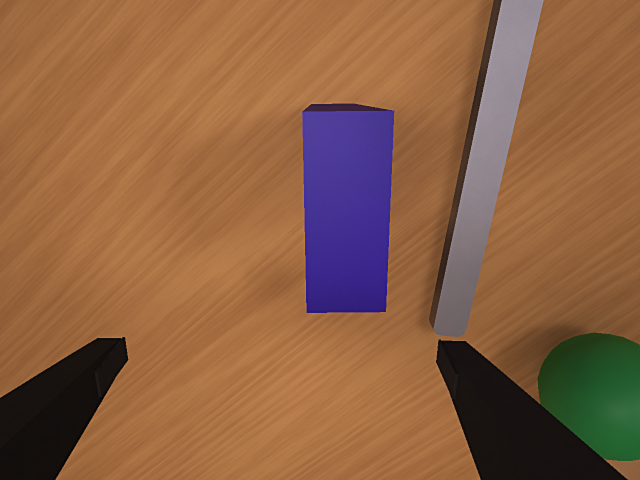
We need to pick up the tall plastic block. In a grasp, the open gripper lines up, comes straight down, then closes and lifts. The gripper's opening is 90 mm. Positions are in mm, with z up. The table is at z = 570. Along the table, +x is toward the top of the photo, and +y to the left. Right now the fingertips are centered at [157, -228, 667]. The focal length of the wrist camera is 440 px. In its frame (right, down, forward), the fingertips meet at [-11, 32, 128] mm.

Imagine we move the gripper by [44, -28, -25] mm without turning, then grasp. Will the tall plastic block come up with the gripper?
Yes
